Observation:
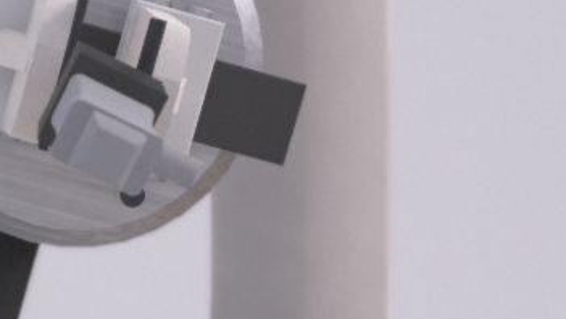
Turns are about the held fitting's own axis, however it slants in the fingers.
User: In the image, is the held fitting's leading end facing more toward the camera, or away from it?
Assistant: Toward
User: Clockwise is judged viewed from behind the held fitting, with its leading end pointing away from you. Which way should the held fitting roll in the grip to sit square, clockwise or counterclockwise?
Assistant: Clockwise
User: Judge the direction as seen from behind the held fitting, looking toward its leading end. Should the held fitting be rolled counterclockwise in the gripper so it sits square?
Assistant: No
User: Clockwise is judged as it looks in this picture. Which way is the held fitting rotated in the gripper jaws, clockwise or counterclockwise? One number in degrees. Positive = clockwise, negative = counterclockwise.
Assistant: 11
